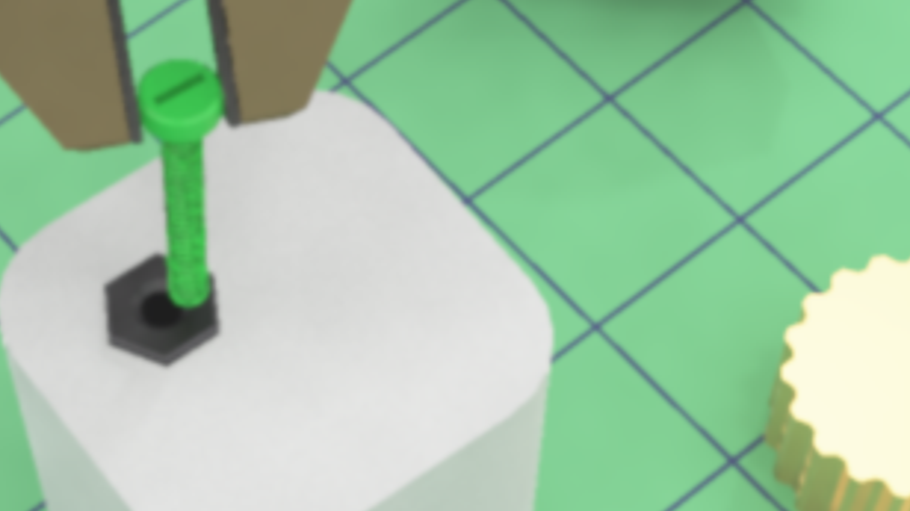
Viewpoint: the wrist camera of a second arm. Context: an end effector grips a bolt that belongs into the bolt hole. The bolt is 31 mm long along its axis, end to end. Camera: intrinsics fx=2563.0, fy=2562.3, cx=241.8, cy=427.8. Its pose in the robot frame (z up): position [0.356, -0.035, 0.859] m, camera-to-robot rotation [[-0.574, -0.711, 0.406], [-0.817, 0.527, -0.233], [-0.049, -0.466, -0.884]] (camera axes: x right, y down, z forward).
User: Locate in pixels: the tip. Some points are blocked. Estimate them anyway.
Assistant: (188,290)
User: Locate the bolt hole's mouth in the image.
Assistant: (160,304)
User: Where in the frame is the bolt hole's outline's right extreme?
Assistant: (182,301)
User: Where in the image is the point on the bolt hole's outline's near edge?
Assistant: (163,322)
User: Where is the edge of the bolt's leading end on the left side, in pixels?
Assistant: (169,292)
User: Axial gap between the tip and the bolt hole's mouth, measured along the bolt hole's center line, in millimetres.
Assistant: 2.0 mm
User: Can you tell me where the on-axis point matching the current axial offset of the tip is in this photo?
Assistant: (159,293)
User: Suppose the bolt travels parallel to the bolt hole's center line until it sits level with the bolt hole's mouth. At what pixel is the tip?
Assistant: (190,300)
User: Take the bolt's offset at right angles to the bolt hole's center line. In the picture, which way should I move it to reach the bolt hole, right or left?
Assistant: left
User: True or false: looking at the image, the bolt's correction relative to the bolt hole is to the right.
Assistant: False
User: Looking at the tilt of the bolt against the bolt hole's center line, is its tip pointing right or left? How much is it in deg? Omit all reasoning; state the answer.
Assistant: left, 3°
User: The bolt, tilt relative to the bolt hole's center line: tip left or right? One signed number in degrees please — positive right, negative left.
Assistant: -3
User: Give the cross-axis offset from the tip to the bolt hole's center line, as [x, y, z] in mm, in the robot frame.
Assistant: [1.4, 2.6, 0.0]
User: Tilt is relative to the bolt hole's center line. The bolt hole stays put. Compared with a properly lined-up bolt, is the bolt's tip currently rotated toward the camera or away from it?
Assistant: The tip is rotated 3° toward the camera.
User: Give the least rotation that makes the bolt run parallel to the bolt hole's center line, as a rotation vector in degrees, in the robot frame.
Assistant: [-4, -2, 0]
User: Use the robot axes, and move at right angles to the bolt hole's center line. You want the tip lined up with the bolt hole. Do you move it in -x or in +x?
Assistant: +x
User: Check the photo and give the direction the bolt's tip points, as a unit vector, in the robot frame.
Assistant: [-0.03, 0.07, -1.00]
